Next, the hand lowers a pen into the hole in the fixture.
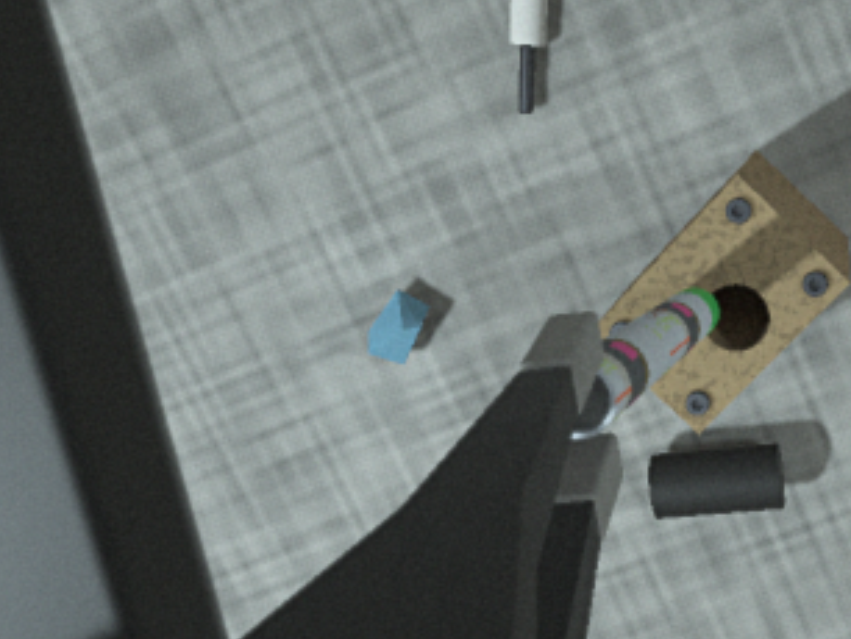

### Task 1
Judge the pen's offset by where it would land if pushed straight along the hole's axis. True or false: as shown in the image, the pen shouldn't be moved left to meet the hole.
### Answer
True

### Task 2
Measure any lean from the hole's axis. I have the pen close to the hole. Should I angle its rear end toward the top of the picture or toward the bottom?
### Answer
Bottom

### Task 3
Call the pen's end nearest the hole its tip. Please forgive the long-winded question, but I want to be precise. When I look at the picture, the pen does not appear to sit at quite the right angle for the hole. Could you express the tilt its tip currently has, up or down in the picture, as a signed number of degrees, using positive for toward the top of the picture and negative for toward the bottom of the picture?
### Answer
-5°

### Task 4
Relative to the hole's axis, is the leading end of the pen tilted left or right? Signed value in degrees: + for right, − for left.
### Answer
3

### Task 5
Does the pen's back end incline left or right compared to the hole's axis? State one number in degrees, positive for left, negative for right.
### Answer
3

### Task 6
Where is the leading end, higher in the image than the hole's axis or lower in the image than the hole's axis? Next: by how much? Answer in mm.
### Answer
higher, 2.3 mm

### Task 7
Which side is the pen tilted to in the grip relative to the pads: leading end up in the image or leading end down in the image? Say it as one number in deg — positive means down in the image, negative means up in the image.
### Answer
10

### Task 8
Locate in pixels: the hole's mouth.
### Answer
x=735, y=318

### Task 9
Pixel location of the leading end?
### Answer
x=694, y=311

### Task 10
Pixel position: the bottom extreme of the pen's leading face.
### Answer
x=694, y=331

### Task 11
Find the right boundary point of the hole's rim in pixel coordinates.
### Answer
x=770, y=318

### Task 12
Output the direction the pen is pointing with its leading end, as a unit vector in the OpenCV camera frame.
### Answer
[0.11, -0.16, 0.98]

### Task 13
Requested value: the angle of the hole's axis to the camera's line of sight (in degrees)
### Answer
13°

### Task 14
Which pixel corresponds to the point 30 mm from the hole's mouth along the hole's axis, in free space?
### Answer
x=724, y=349

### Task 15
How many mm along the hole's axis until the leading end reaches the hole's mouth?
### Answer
Hard to tell when looking along the axis: roughly 0 to 13 mm. A look from the side would help.

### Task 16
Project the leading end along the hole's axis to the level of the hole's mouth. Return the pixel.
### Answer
x=697, y=307

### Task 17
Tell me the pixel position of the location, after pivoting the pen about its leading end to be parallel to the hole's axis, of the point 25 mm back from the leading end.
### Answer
x=681, y=337

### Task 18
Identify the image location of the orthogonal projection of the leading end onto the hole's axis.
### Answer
x=733, y=322

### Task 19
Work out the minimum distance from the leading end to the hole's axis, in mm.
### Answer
8.9 mm
